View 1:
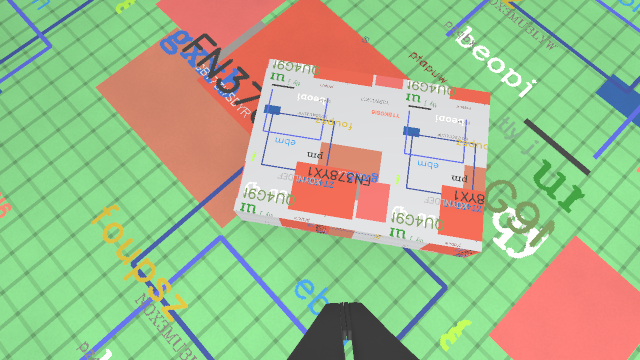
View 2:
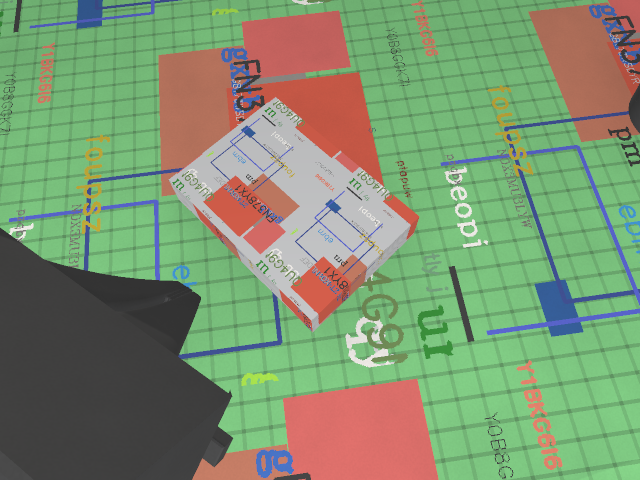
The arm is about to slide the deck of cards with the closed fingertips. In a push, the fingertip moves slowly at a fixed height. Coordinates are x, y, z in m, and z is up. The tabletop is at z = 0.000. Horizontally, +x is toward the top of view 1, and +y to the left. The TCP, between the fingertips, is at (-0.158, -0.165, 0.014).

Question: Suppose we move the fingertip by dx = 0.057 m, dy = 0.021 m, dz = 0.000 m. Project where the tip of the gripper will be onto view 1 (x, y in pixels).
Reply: (290, 158)

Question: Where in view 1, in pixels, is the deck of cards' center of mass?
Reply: (365, 156)

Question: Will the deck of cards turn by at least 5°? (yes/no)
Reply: yes

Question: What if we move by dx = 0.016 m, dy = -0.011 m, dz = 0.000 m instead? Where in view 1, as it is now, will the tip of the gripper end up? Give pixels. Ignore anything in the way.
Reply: (373, 263)
